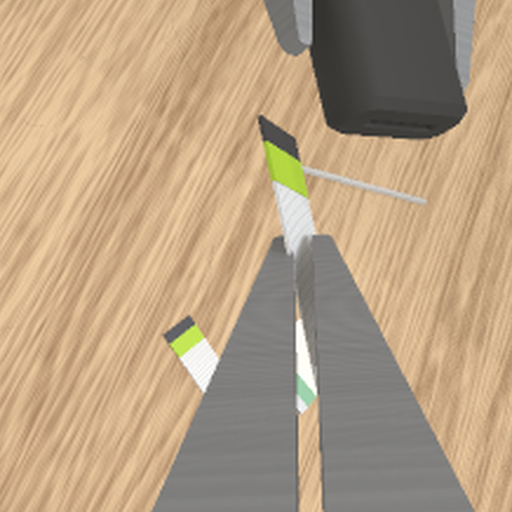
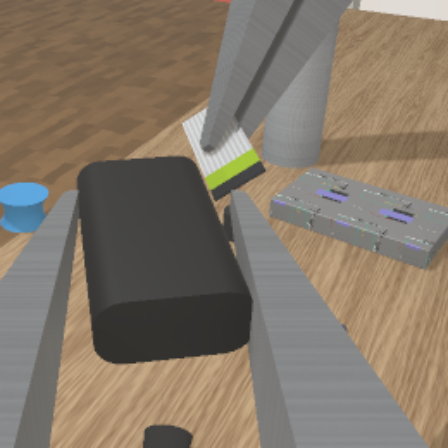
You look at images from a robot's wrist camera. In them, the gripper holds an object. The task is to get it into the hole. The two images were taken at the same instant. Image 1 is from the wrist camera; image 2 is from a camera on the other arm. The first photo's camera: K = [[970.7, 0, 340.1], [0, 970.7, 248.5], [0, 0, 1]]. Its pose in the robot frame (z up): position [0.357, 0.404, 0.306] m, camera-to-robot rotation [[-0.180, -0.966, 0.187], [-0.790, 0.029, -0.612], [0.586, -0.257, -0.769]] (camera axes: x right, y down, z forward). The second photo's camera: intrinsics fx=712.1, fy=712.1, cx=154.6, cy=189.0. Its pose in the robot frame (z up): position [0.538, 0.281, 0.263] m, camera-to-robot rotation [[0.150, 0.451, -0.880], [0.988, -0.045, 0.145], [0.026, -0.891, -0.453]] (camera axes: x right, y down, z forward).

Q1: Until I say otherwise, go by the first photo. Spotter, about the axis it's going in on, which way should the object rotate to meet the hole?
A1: Counterclockwise
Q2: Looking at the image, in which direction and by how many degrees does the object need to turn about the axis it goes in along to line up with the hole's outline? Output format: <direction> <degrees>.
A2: counterclockwise 32
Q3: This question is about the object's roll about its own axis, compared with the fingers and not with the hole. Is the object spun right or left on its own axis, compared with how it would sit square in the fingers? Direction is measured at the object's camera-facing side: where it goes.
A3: Left
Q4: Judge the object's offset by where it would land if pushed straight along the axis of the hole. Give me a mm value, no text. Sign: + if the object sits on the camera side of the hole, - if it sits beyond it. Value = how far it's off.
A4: 13
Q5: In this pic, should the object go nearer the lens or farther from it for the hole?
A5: Farther
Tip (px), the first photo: (277, 127)
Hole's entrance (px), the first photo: (401, 126)
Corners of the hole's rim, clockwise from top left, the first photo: (364, 126), (372, 120), (436, 126), (428, 131)
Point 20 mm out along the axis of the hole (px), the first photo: (430, 242)
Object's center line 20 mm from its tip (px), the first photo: (304, 254)
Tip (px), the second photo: (240, 185)
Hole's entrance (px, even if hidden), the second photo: (135, 182)
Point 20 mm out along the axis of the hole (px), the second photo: (125, 140)
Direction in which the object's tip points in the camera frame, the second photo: [0.15, 0.50, -0.85]
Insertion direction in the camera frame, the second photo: [0.15, 0.50, -0.85]
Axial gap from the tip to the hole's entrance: 1 mm
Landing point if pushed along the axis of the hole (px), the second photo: (240, 186)
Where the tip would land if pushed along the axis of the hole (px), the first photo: (276, 124)
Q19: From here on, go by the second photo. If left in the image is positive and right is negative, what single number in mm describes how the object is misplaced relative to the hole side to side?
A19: -21 mm
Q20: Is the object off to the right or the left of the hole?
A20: It's off to the right.
